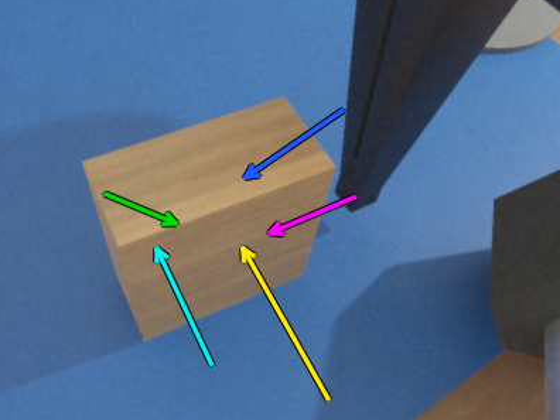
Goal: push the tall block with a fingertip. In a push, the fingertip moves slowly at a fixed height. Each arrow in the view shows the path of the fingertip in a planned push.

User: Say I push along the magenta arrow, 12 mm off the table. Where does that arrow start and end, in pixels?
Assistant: From [354, 196] to [270, 232]

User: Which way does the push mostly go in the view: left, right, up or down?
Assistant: left

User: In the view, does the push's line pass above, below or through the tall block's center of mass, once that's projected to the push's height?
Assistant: Through it

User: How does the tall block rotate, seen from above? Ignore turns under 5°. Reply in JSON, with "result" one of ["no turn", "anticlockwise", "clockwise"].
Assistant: {"result": "no turn"}
